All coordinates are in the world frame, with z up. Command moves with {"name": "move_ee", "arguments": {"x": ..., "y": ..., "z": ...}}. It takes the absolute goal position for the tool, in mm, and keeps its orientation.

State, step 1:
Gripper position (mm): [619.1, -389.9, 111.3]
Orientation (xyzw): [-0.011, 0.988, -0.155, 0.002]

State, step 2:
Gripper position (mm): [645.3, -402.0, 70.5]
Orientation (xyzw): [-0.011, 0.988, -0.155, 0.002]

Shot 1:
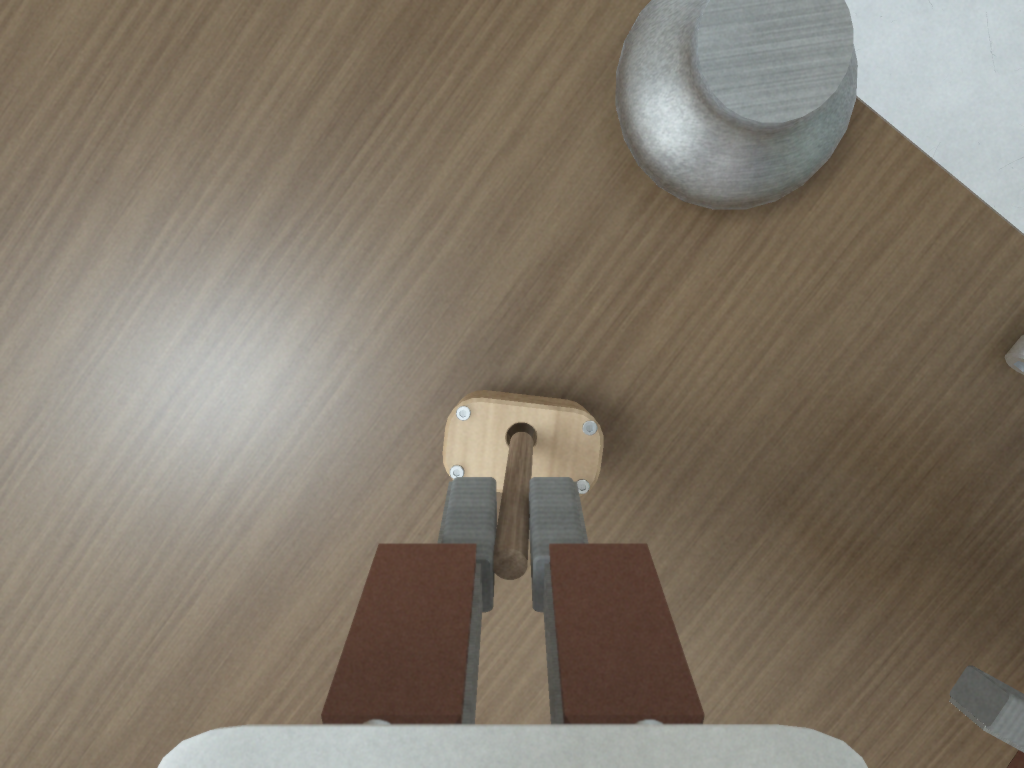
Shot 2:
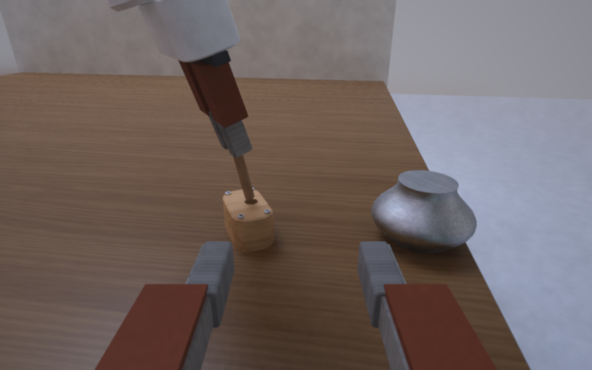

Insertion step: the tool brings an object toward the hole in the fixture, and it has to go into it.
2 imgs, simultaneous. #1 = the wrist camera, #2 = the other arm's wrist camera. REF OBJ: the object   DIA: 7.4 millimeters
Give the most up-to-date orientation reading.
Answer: [-0.011, 0.988, -0.155, 0.002]
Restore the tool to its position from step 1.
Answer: {"name": "move_ee", "arguments": {"x": 619.1, "y": -389.9, "z": 111.3}}
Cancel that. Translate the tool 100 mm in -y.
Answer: {"name": "move_ee", "arguments": {"x": 645.3, "y": -502.0, "z": 70.5}}
